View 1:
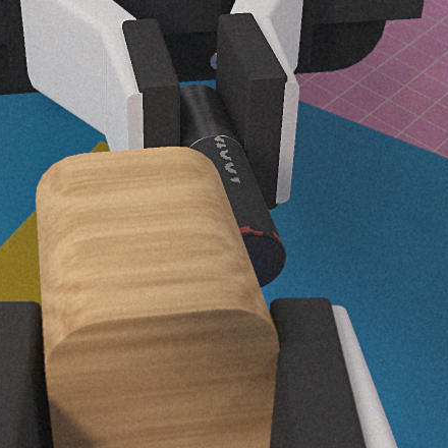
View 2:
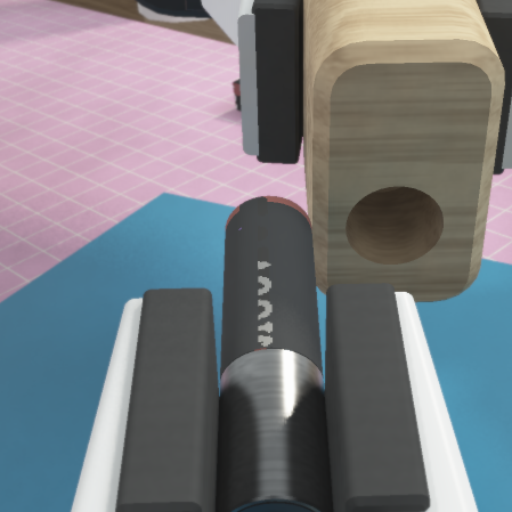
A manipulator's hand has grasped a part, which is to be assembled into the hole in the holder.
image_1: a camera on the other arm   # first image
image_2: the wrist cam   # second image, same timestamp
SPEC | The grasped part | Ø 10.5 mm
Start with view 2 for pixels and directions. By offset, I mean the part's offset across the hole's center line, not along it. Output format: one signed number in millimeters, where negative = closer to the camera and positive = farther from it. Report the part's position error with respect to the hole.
-3.8
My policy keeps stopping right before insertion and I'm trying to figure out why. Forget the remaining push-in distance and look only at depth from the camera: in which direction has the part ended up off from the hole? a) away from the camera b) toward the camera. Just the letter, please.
b
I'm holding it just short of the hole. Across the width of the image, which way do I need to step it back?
To the right.
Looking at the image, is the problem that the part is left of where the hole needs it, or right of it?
It's left of it.
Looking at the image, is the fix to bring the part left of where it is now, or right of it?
The fix is to bring it right.
